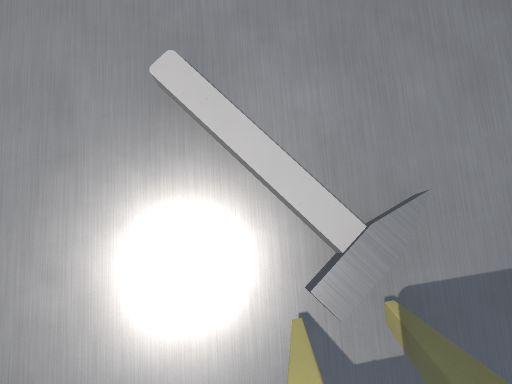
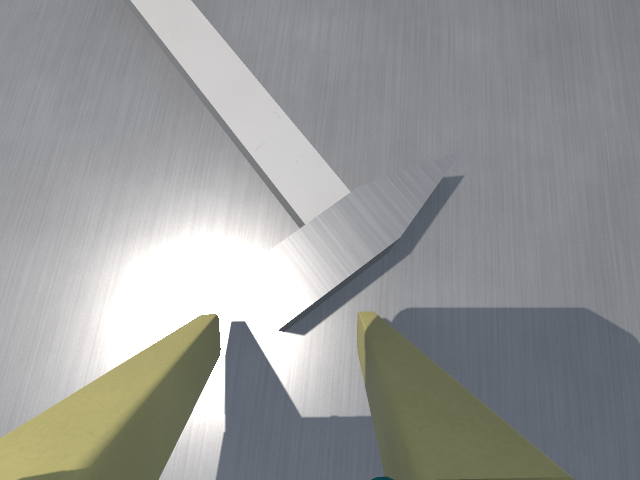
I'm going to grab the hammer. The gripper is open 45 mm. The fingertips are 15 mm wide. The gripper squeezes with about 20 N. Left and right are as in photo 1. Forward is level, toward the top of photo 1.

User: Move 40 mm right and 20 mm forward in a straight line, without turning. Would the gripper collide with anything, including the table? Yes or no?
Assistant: Yes
